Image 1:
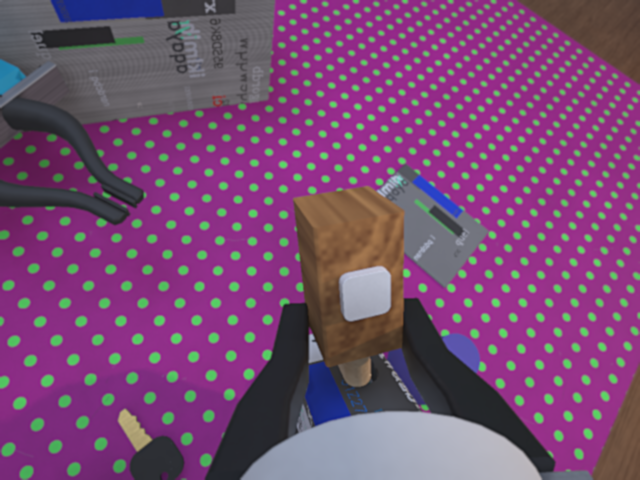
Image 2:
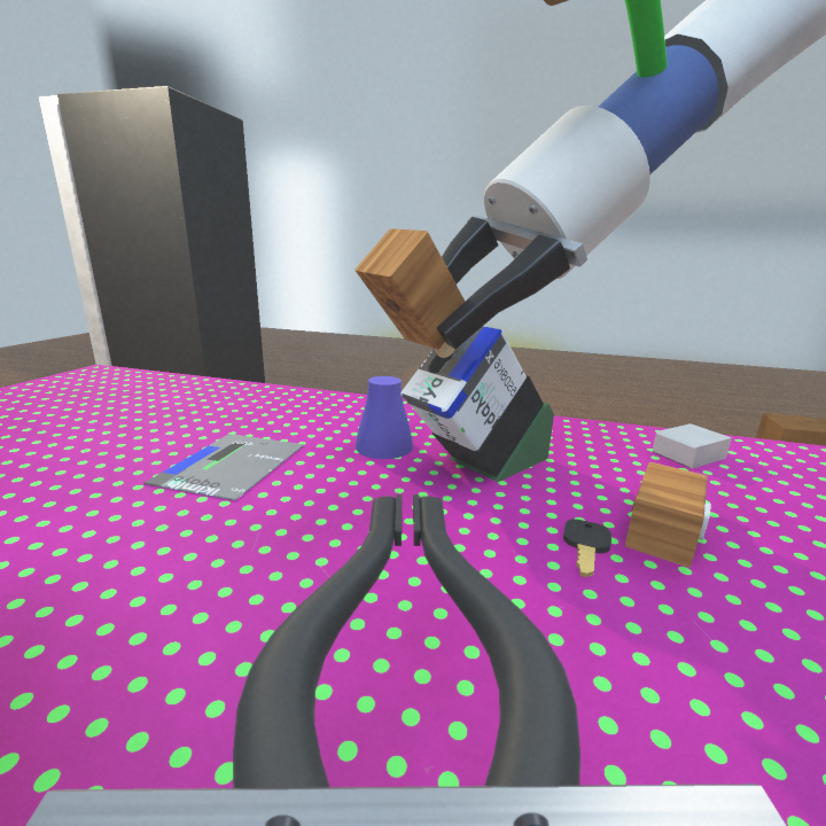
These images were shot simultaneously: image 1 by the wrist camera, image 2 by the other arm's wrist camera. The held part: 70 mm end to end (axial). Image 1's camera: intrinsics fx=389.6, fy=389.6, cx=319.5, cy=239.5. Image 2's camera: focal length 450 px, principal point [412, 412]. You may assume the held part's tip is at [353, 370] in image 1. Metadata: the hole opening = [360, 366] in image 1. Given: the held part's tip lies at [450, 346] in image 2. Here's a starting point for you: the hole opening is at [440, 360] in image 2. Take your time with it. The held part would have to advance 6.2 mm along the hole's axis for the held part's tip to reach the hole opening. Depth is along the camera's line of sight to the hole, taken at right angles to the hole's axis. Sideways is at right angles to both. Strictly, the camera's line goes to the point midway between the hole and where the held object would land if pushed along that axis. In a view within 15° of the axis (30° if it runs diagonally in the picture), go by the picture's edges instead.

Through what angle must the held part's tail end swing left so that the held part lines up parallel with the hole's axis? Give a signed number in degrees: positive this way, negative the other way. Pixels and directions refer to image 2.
1
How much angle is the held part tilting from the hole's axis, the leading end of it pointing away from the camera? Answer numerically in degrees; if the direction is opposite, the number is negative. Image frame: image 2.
2
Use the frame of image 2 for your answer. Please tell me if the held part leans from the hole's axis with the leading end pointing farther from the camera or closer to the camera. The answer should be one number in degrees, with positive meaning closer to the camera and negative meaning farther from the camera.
-2
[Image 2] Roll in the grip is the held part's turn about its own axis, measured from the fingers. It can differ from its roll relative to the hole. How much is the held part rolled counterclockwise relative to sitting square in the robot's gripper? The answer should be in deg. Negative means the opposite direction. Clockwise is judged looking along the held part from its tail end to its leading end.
14
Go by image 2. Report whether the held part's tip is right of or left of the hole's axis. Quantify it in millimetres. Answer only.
right, 9.3 mm
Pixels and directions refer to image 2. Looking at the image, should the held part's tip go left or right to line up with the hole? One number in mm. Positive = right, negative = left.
-9.3
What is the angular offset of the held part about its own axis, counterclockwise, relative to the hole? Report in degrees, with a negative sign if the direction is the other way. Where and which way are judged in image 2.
-2
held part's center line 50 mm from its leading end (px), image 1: [347, 259]
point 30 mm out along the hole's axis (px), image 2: [416, 326]
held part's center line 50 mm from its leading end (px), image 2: [410, 283]
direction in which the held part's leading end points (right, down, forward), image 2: [0.46, 0.54, 0.70]
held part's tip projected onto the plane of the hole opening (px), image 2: [454, 353]
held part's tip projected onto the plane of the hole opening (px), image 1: [353, 382]
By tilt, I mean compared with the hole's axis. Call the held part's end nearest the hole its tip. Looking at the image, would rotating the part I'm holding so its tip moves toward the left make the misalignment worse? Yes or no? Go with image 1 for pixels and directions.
No
